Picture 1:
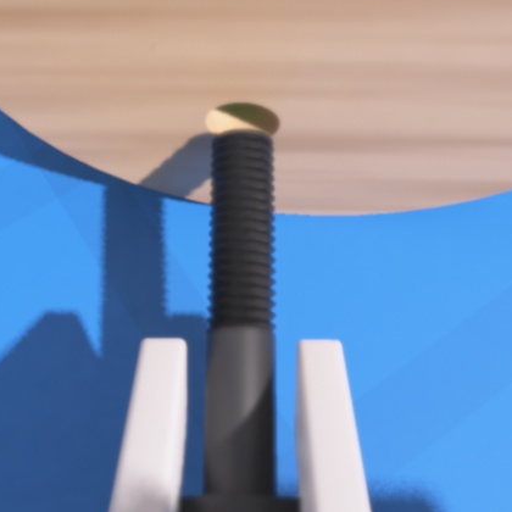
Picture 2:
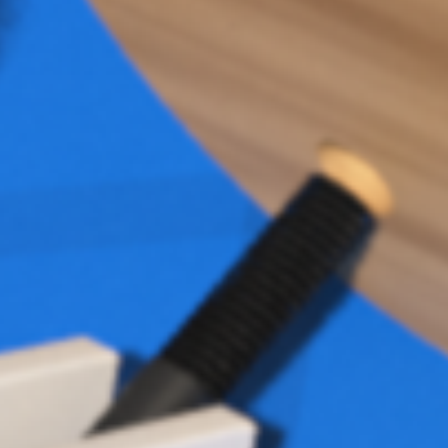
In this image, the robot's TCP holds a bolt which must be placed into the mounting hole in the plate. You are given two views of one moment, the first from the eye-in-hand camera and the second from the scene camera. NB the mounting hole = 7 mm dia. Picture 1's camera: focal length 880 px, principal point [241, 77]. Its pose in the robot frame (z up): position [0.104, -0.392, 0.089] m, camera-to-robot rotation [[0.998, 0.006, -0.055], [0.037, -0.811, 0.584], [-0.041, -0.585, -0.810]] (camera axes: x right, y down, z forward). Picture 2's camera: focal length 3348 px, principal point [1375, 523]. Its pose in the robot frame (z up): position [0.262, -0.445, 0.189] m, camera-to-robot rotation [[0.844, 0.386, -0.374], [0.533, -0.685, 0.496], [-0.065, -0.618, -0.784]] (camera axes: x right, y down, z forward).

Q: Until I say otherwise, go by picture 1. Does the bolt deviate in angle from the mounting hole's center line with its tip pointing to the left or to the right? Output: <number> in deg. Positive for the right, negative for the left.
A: -2
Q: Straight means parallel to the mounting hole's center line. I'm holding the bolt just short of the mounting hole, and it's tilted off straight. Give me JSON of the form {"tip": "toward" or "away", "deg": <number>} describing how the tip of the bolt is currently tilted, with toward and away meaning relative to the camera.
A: {"tip": "toward", "deg": 7}
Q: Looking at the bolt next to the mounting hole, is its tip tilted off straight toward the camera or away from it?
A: Its tip is tilted off toward the camera.
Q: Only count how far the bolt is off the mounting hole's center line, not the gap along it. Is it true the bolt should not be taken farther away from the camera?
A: Yes
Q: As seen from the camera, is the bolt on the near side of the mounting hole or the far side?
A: far
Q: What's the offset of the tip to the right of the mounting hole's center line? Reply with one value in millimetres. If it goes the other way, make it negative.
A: 0.1
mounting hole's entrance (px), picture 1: [243, 123]
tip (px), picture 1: [242, 140]
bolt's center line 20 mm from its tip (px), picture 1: [241, 360]
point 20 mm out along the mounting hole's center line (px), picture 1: [232, 330]
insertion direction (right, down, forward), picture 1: [0.04, -0.81, 0.58]
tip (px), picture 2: [344, 198]
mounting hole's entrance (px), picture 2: [355, 178]
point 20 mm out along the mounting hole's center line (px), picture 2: [156, 360]
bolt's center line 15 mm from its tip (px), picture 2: [211, 353]
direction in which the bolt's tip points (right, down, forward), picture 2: [0.50, -0.77, 0.40]
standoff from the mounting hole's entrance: 1.5 mm
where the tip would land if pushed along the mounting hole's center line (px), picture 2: [358, 185]
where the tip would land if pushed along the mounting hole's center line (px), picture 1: [243, 127]
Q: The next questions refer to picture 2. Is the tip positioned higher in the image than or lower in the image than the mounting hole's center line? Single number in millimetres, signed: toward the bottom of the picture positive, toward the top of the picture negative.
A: 0.5
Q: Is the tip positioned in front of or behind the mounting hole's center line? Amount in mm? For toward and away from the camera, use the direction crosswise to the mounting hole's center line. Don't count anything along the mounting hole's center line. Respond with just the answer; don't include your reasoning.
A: 0.5 mm behind
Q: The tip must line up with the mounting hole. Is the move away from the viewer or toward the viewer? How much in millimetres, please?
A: 0.5 mm toward
